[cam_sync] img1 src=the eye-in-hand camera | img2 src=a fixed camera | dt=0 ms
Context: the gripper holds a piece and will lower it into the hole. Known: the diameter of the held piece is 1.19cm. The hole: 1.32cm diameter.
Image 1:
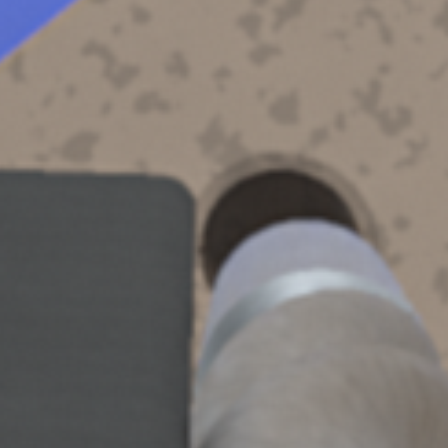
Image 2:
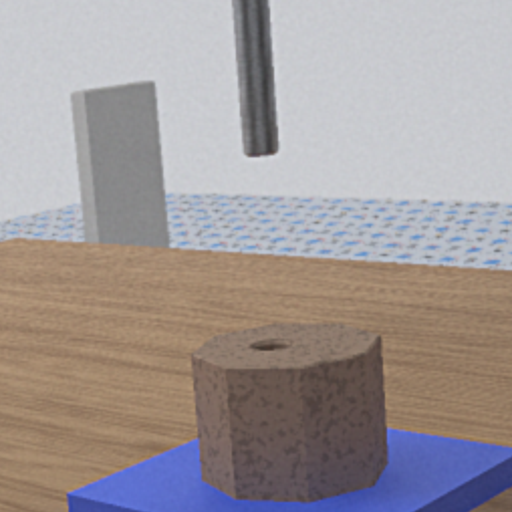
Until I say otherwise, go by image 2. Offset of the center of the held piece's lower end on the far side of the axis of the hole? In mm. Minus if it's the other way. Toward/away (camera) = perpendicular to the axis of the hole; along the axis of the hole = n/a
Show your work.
Leading end at x=261, y=155, hole at x=272, y=344
Gap along the axis ≈ 63.9 mm
Pushed straight in, it lands at x=275, y=343
Its miss has a component of 0.8 px to the far side
Scale that way ≈ 0.7 px/mm
Offset = 0.8 / 0.7 = 1.1 mm
So: 1.1
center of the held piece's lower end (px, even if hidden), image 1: x=305, y=315
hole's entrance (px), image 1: x=280, y=251
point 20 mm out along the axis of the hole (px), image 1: x=281, y=264
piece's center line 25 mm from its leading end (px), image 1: x=311, y=349
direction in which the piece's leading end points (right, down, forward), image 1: [-0.01, -0.08, 1.00]
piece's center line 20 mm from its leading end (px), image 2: x=257, y=93
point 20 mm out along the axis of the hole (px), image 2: x=268, y=286
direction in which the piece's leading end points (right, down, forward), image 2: [0.10, 0.97, 0.21]
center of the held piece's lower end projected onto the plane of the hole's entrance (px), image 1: x=295, y=259

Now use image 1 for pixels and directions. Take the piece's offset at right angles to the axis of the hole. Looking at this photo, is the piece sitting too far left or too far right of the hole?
It's sitting too far right.
